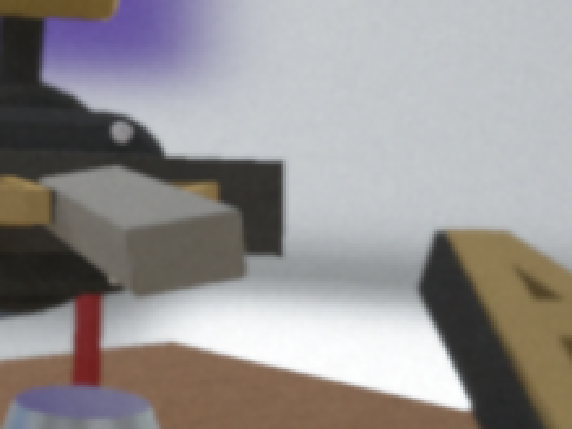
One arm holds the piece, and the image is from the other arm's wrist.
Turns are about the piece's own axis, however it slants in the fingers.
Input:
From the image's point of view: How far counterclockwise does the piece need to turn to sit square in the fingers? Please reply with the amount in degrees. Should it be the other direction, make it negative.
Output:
-11

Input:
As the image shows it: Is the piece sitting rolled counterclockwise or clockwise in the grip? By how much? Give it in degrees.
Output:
Counterclockwise, 11°

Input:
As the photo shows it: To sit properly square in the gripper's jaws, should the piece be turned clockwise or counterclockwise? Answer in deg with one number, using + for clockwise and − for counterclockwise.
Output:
+11
